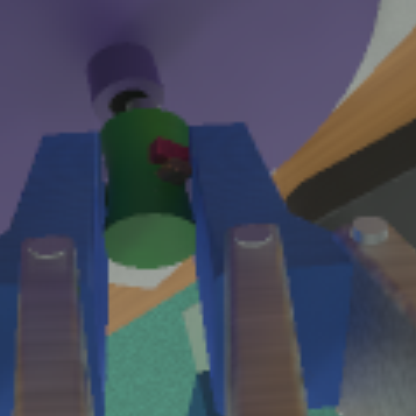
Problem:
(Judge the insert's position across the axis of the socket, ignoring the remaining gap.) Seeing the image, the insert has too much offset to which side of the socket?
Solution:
The right
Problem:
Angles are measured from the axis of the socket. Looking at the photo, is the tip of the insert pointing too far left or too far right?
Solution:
It's pointing too far right.
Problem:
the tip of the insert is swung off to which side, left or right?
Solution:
right
